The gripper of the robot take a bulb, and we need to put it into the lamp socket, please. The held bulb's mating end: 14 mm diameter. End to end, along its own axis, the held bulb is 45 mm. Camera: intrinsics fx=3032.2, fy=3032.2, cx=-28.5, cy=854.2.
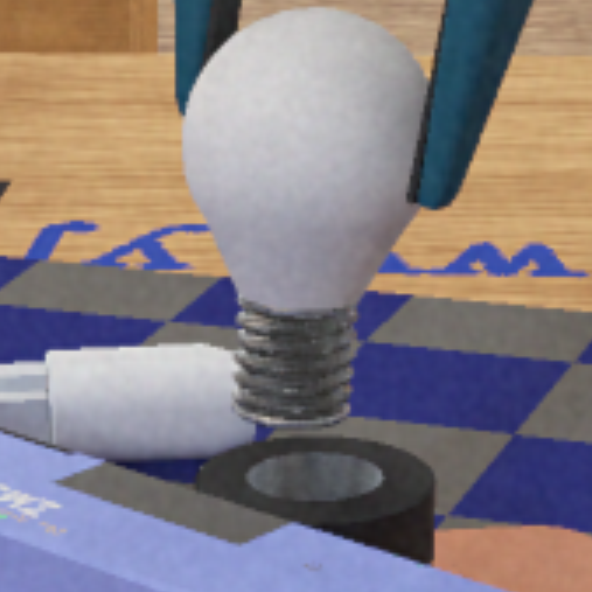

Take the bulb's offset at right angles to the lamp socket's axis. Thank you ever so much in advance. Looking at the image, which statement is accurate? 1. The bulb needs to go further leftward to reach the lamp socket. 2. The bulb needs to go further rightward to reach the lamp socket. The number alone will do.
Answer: 2

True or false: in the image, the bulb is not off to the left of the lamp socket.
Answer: False

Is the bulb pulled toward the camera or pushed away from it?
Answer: pushed

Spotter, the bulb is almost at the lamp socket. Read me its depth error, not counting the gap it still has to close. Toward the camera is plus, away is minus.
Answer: -9 mm

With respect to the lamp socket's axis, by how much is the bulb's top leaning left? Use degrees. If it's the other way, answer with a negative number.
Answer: -3.8

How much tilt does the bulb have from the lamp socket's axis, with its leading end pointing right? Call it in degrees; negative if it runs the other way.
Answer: -3.8

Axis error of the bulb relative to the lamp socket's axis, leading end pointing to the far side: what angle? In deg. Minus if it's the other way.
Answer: -1.9
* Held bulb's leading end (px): (289, 412)
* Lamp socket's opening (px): (314, 476)
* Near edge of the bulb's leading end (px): (289, 430)
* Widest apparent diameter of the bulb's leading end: 118 px
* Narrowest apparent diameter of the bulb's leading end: 36 px
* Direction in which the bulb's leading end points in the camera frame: [-0.03, 0.89, 0.45]
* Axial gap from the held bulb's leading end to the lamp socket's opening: 5 mm
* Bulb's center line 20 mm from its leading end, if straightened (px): (291, 241)
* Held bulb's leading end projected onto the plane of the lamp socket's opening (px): (289, 449)
